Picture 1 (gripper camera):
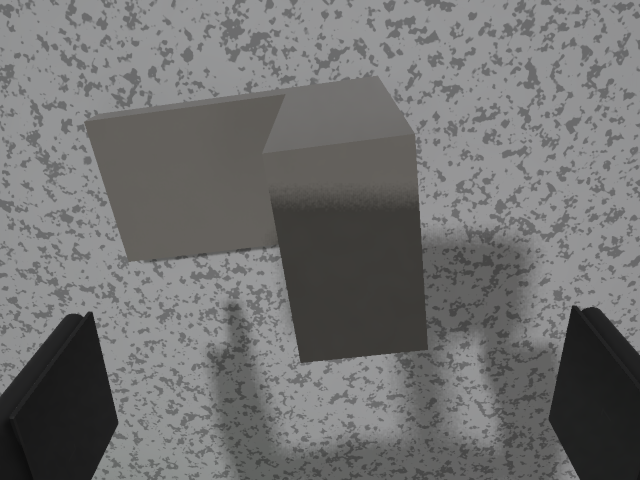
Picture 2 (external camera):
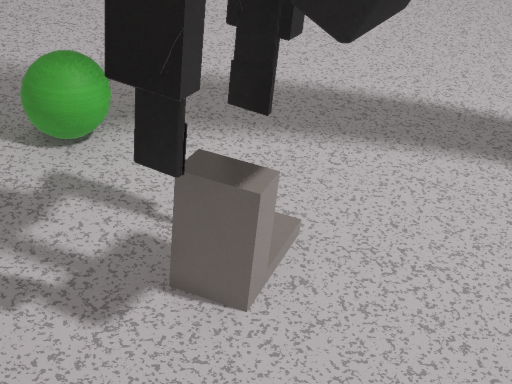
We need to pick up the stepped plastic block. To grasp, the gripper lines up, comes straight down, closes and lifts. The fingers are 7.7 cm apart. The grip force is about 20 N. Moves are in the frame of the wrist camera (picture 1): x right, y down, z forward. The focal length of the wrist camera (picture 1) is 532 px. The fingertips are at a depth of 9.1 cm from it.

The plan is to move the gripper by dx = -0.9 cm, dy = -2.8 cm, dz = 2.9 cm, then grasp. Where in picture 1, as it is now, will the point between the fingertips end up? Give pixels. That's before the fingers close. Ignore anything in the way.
[287, 211]

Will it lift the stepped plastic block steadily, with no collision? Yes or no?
Yes

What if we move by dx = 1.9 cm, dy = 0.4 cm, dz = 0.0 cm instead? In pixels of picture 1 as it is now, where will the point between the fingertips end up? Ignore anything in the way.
[440, 388]

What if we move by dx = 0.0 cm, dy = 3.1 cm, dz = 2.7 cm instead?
[328, 478]

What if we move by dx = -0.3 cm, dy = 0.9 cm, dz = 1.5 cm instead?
[317, 395]
